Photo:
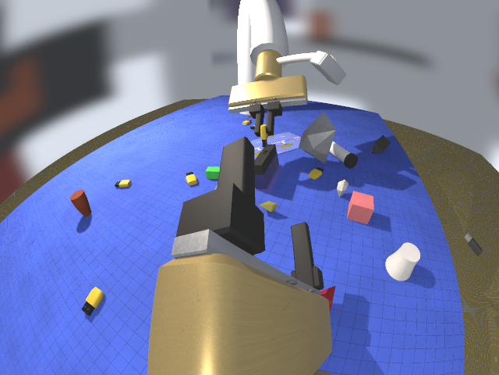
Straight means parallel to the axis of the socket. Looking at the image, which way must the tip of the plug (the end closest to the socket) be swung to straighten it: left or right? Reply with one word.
right
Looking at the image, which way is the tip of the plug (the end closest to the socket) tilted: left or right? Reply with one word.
left
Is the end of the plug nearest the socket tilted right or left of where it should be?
left
